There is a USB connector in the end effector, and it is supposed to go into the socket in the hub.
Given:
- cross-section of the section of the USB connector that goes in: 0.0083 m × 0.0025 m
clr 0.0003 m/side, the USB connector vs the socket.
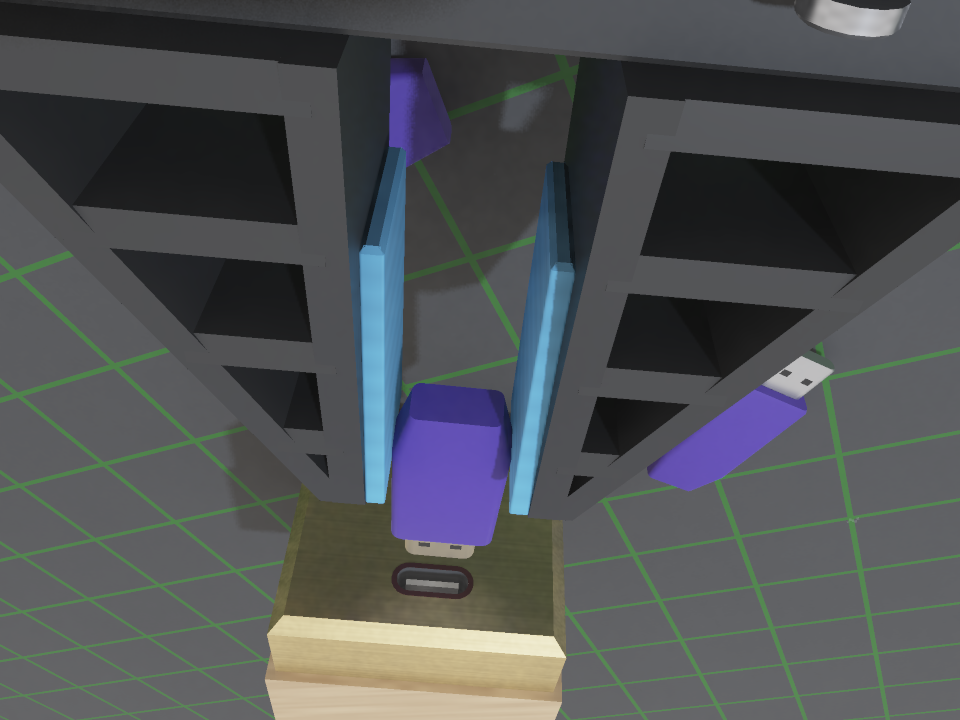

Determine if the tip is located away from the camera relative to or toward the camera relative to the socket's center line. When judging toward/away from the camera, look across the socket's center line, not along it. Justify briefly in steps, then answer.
Tip at [439, 547], socket at [432, 580]
Gap along the axis ≈ 7.0 mm
Pushed straight in, it lands at [436, 576]
Its miss has a component of 4.8 px away from the camera
Scale that way ≈ 7.26 px/mm
Offset = 4.8 / 7.26 = 0.7 mm
Final answer: Away

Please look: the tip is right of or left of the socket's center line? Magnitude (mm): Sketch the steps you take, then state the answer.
Tip at [439, 547], socket at [432, 580]
Gap along the axis ≈ 7.0 mm
Pushed straight in, it lands at [436, 576]
Its miss has a component of 3.8 px right
Scale that way ≈ 7.96 px/mm
Offset = 3.8 / 7.96 = 0.5 mm
Final answer: 0.5 mm right
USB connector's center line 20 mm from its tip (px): [449, 466]
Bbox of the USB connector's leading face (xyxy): [405, 535, 473, 559]
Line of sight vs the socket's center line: 28 degrees
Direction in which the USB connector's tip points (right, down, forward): [-0.09, 0.59, 0.80]
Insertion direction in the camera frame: [-0.09, 0.68, 0.73]
